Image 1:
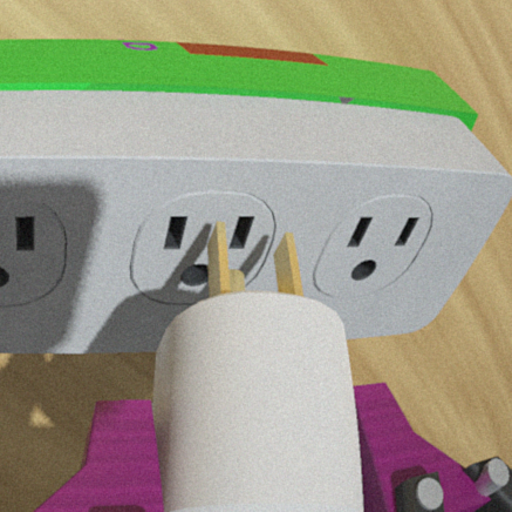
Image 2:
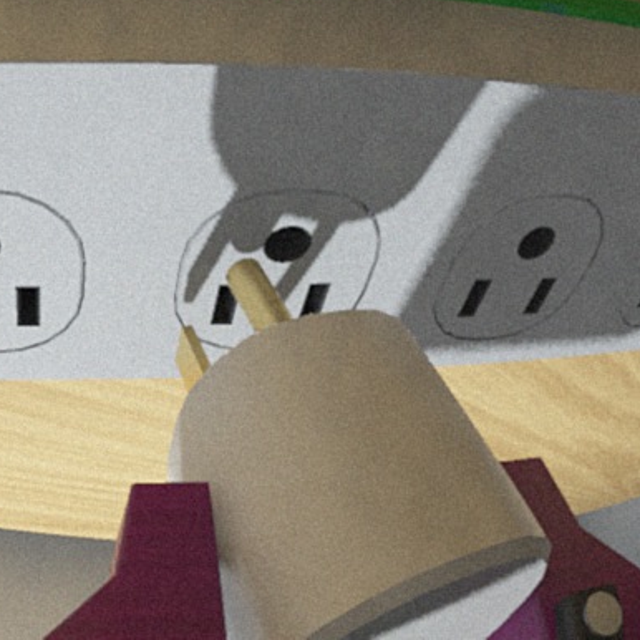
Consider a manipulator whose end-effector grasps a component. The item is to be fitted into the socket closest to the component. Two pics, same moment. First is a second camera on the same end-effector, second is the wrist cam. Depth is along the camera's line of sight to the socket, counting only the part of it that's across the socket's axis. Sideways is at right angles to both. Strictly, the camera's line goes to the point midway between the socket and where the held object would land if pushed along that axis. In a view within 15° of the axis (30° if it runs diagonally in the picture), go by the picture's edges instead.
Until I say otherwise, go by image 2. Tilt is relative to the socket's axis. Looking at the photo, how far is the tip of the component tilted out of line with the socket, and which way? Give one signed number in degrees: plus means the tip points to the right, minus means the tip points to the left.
-11.5°

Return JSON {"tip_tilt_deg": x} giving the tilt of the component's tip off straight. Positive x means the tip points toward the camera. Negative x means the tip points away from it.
{"tip_tilt_deg": -2.4}

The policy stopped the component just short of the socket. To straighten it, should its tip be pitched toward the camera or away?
Its tip should be pitched toward the camera.

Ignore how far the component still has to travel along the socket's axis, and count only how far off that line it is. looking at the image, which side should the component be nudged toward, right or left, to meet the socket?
right

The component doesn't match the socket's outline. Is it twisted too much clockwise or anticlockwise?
clockwise
